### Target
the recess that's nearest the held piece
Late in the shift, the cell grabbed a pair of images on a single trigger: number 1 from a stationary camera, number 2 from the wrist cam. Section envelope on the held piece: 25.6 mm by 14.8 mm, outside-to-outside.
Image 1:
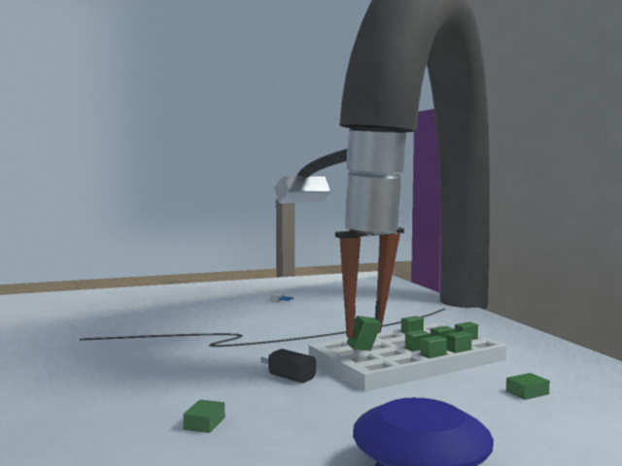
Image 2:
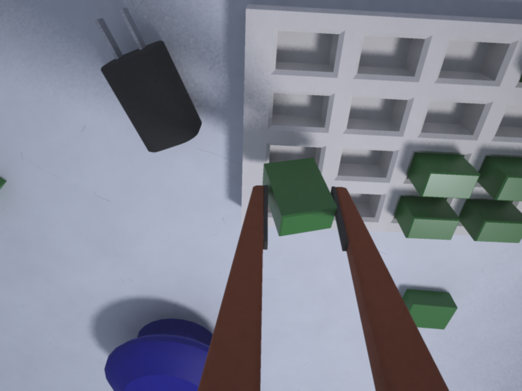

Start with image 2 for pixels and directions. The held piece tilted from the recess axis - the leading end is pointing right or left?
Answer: left

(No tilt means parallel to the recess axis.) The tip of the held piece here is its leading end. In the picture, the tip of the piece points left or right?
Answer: left
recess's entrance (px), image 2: (294, 161)

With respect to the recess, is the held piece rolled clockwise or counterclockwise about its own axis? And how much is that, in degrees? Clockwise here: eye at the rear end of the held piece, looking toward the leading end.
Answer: counterclockwise, 2.0°
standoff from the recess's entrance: 12 mm
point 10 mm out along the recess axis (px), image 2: (295, 171)
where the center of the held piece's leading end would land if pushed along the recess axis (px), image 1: (358, 358)
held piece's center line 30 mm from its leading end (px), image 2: (304, 214)

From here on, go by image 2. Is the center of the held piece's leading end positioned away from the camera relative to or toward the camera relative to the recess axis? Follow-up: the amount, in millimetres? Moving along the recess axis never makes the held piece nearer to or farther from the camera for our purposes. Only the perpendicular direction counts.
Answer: toward, 2 mm

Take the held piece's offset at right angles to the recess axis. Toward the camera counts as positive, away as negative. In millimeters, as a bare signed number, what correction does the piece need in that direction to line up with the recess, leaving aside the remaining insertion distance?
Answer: -2
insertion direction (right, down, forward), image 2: [0.01, -0.55, 0.83]
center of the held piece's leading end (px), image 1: (358, 347)
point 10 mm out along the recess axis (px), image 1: (362, 349)

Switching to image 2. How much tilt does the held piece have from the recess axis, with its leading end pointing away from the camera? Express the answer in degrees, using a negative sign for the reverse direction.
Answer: -16.5
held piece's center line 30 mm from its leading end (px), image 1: (367, 323)
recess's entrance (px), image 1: (362, 358)
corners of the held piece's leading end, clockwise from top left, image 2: (264, 163), (311, 157), (307, 176), (263, 182)
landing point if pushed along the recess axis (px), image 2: (285, 158)
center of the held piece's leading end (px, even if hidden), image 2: (287, 170)
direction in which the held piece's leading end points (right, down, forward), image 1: [-0.33, 0.93, 0.19]
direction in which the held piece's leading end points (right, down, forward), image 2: [-0.22, -0.73, 0.65]
